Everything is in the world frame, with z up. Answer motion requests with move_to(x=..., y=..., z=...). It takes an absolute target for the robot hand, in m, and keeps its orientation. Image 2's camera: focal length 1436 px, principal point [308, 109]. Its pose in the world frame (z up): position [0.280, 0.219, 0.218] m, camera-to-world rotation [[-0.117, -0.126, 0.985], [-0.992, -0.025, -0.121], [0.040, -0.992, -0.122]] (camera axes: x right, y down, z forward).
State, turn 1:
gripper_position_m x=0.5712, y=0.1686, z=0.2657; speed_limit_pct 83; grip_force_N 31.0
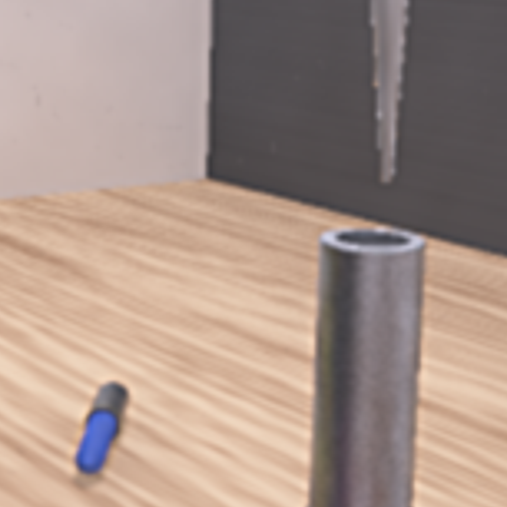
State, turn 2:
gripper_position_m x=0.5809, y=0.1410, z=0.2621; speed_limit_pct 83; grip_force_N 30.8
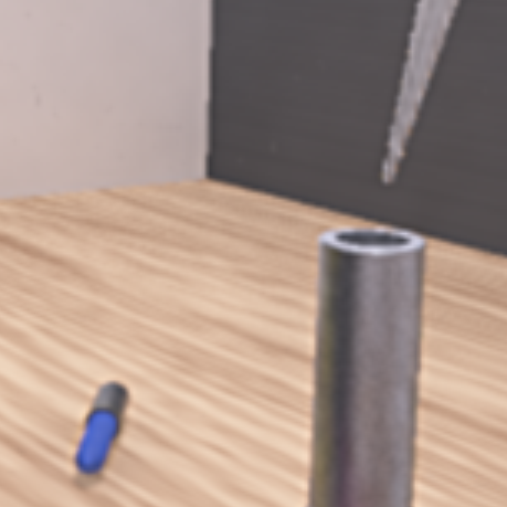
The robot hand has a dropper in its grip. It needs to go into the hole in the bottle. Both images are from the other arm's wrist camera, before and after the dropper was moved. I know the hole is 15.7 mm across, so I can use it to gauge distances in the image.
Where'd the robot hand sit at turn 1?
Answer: x=0.5712, y=0.1686, z=0.2657

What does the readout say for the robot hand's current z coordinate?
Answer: 0.2621

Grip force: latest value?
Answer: 30.8 N

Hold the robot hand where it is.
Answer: move_to(x=0.5809, y=0.1410, z=0.2621)
